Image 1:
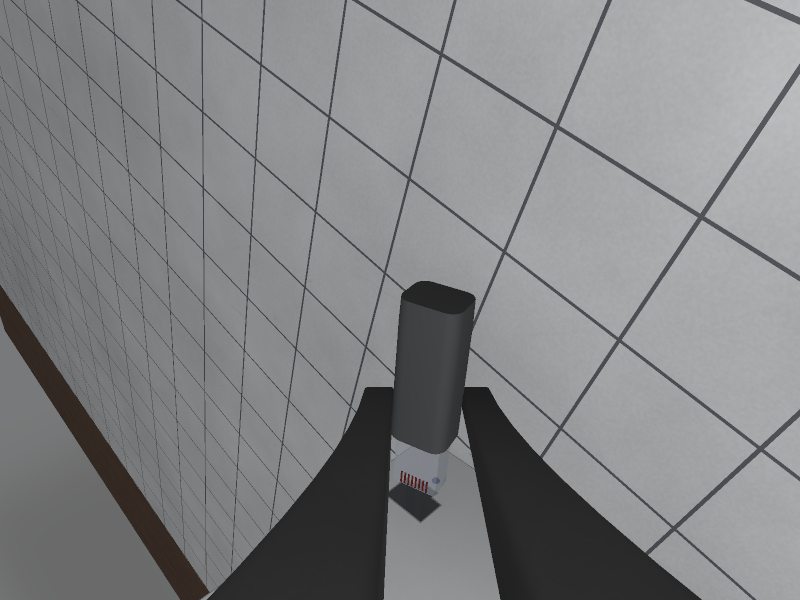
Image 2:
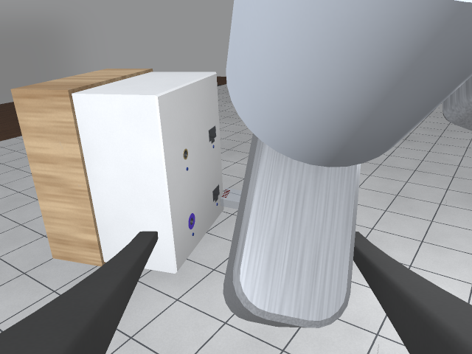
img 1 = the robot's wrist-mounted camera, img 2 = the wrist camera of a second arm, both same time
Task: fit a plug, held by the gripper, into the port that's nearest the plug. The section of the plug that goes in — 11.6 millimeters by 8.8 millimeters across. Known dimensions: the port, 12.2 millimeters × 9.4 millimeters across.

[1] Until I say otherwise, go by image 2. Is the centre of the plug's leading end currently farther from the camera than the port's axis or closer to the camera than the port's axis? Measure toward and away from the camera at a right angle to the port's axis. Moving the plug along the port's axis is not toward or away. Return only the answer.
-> farther

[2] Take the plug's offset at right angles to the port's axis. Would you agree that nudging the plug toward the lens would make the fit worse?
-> No

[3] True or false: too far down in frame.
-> True

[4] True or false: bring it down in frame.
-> False

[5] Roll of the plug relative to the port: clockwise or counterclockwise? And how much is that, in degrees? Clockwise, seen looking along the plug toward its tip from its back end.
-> counterclockwise, 16°

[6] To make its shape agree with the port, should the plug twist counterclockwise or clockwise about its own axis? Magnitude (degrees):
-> clockwise, 16°
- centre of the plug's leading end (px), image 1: (419, 480)
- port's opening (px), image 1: (412, 499)
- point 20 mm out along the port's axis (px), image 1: (413, 441)
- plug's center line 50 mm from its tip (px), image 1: (437, 305)
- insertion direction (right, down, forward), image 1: [0.00, 0.86, 0.52]
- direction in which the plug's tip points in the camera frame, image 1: [-0.07, 0.88, 0.46]
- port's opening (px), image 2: (216, 192)
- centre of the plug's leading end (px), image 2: (223, 196)
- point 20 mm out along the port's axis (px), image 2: (244, 195)
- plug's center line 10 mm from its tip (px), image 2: (237, 199)
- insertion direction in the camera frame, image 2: [-0.95, -0.08, 0.29]
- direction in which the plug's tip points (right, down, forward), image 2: [-0.95, -0.17, 0.26]
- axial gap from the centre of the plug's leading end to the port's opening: 5 mm
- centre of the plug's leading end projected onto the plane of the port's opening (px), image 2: (216, 196)
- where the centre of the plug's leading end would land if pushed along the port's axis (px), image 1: (419, 493)
